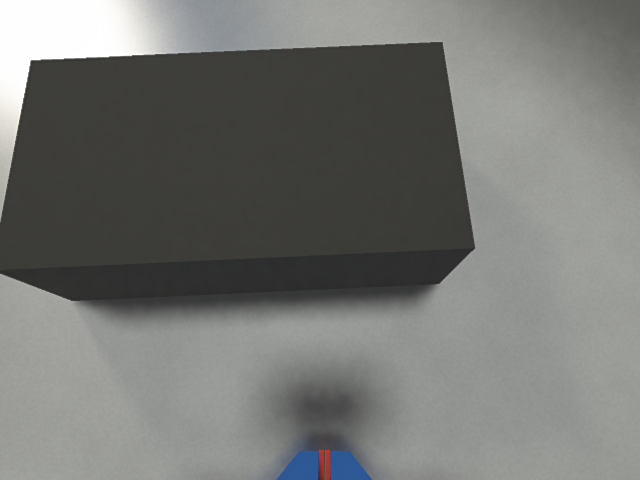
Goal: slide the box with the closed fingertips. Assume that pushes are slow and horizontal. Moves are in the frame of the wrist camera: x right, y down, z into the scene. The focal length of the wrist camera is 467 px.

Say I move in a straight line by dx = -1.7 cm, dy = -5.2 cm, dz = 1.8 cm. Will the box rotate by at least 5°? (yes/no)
no
